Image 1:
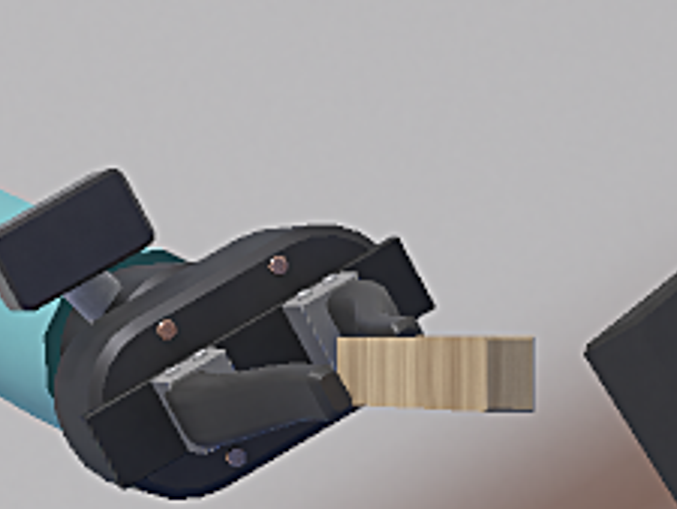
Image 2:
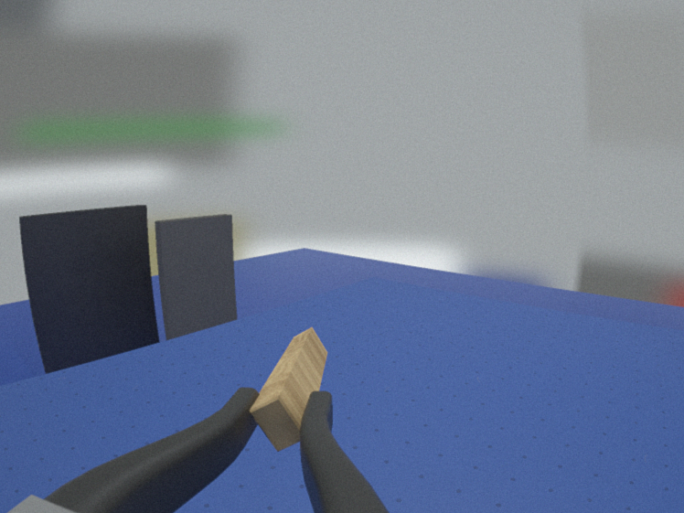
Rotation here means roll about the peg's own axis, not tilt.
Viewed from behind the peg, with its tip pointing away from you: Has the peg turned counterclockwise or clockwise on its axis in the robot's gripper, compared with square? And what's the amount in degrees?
counterclockwise, 30°

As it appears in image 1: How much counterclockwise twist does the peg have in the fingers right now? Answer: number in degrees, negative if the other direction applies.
-30

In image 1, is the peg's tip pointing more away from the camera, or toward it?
toward
